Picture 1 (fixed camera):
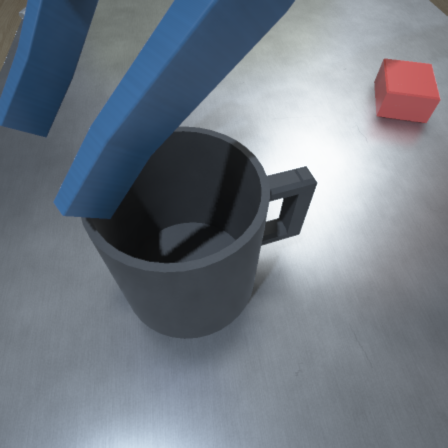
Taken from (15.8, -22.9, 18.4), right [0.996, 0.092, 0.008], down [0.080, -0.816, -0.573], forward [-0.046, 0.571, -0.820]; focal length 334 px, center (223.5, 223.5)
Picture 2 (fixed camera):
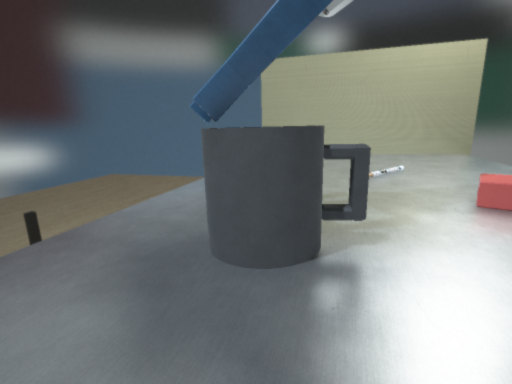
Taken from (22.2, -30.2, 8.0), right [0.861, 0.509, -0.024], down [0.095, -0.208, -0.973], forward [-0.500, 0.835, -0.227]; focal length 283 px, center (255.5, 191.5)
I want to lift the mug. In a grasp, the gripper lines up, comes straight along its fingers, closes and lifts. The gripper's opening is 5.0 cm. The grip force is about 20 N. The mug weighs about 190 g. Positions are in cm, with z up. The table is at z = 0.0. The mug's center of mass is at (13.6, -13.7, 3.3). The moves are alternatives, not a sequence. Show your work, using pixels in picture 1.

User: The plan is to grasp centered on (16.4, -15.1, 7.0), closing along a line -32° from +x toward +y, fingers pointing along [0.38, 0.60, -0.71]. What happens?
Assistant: Open fingertips: (206, 201) and (307, 262)
Their height above the table: 7.0 cm
Way in: clear.
The fingers overlap it by 2.2 cm from their tips.
Width at the pads: 0.6 cm
Once gripped, the pads press on it about 10° from head-on.
Weight: about 190 g
Center of mass: (196, 242)
The pads can hold that.
Answer: It's held firmly, and lifts cleanly.

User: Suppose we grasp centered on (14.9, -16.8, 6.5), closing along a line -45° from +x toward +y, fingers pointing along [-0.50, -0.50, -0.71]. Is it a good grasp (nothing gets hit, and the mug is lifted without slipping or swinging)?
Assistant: Open fingertips: (177, 228) and (257, 316)
Their height above the table: 6.5 cm
Way in: clear.
The fingers overlap it by 2.9 cm from their tips.
Width at the pads: 0.8 cm
Once gripped, the pads press on it about 10° from head-on.
Weight: about 190 g
Center of mass: (196, 242)
The pads can hold that.
Answer: Yes
